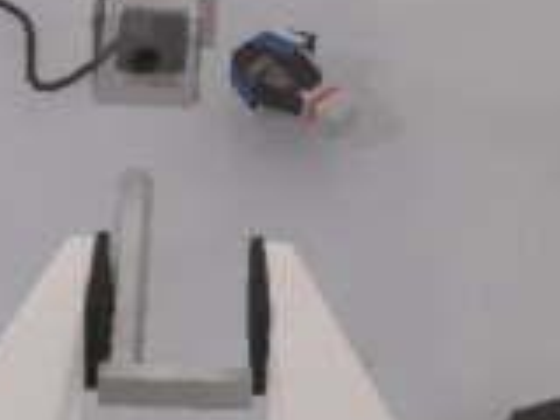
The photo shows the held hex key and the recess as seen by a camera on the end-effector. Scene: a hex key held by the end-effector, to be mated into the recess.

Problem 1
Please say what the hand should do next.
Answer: Move the hex key 8 mm nearer to the camera. Then push it straight in.
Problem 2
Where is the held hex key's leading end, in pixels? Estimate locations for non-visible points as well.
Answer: [136, 179]
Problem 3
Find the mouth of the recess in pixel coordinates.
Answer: [146, 61]
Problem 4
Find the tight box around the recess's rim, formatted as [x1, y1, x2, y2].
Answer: [128, 46, 164, 76]
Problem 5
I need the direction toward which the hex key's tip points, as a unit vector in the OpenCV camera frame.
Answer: [0.02, -0.52, 0.85]
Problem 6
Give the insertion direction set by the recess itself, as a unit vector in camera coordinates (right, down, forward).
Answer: [0.02, -0.52, 0.85]
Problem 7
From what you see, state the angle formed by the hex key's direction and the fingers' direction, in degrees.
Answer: 11
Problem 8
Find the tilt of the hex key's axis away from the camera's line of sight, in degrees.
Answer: 33
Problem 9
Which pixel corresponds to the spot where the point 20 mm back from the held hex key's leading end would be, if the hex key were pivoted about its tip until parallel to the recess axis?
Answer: [126, 291]
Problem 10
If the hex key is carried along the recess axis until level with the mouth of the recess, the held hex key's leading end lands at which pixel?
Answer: [141, 119]
